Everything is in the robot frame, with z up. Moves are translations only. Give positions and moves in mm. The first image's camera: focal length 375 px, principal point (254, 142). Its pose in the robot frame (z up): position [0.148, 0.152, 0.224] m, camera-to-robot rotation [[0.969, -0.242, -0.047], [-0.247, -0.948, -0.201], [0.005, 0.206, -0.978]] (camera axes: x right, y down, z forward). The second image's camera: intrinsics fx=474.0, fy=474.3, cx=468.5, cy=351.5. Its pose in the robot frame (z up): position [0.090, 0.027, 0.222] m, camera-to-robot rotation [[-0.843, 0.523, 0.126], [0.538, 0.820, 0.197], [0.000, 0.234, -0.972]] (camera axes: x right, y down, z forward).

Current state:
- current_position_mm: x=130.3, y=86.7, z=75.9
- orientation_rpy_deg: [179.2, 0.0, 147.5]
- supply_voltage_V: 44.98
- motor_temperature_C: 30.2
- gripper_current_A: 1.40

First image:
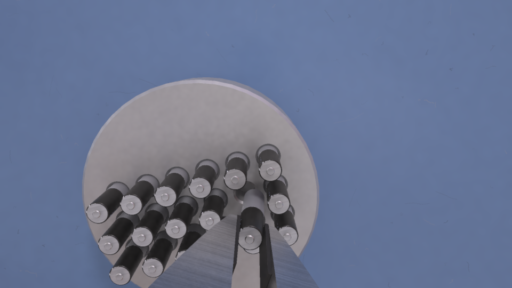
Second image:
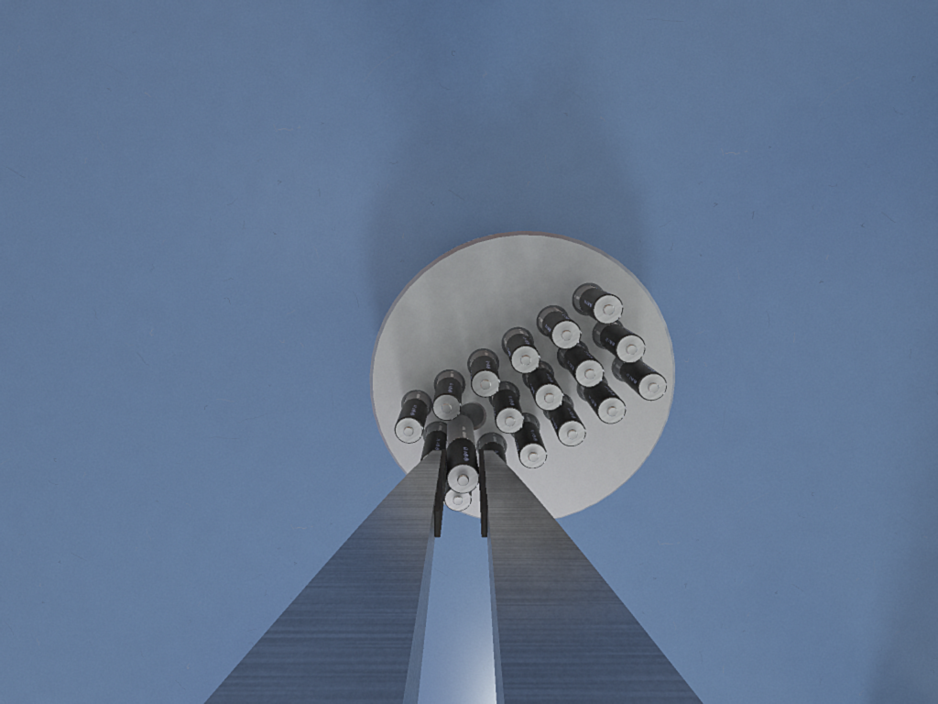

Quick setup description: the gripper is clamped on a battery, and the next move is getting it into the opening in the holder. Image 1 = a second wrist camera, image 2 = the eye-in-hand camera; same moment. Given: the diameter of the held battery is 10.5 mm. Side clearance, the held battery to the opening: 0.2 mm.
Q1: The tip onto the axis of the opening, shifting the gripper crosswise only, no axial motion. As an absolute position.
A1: x=125.9, y=88.0, z=75.9
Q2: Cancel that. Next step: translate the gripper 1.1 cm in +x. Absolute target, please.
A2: x=141.3, y=86.7, z=75.9
